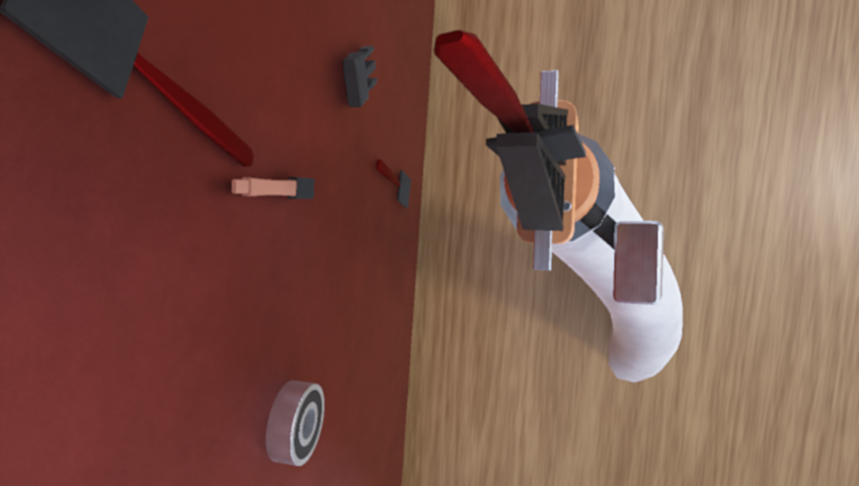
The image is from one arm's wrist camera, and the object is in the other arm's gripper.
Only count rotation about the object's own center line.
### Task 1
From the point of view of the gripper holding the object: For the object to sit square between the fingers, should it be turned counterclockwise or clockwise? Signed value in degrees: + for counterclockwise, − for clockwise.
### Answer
6.6

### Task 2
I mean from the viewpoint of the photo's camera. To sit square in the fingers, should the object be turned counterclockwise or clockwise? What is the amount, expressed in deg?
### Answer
Clockwise, 6.6 degrees

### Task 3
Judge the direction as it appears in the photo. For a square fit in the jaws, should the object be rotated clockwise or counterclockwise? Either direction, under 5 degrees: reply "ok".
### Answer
Clockwise
